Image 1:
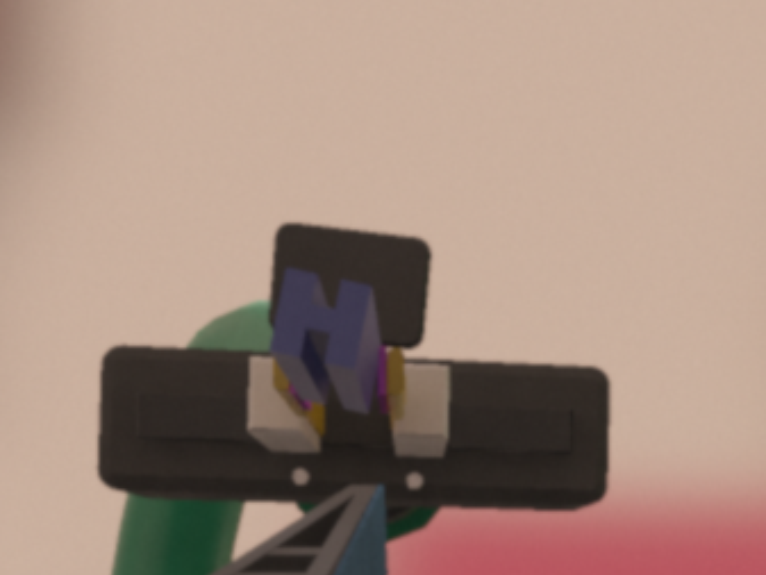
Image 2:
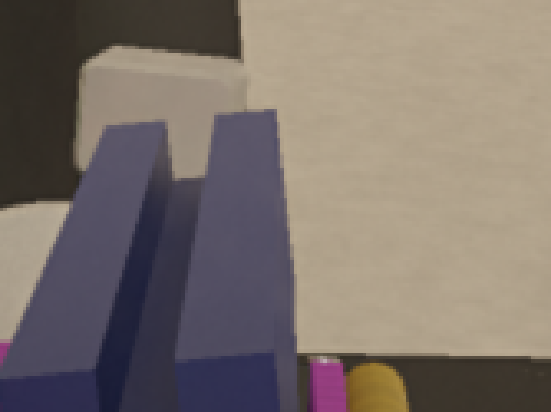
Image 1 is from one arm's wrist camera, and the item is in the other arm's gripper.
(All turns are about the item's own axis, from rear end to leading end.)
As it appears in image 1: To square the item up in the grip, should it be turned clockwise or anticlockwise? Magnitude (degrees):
10° anticlockwise
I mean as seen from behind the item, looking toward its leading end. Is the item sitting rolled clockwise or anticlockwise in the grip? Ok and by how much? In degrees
10° anticlockwise
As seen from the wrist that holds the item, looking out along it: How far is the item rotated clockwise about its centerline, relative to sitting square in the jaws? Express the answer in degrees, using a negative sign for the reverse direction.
-10
